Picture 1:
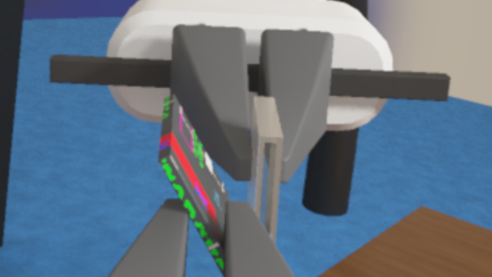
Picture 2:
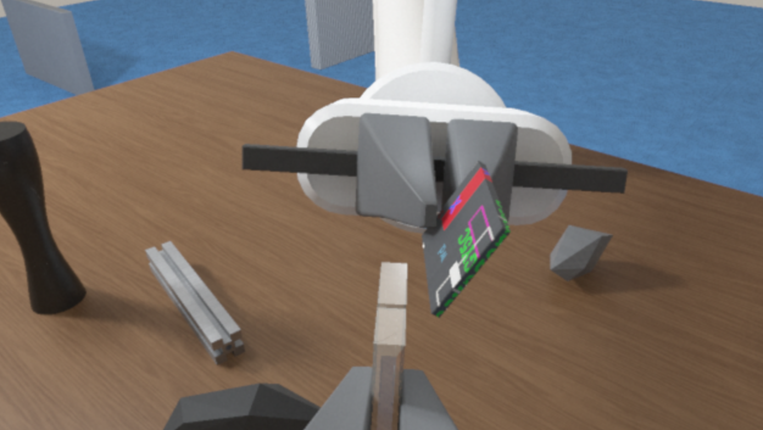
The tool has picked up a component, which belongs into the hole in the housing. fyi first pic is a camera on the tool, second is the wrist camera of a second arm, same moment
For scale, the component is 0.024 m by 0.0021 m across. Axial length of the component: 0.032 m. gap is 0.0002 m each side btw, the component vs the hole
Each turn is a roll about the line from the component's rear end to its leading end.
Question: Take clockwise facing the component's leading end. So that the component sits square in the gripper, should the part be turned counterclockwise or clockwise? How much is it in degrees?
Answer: 30 degrees counterclockwise
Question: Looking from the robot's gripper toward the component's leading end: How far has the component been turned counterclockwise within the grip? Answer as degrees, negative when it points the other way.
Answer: 30
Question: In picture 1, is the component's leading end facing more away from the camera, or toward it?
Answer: away
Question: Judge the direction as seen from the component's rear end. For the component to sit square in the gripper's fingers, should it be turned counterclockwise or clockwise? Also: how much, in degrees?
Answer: 30 degrees clockwise
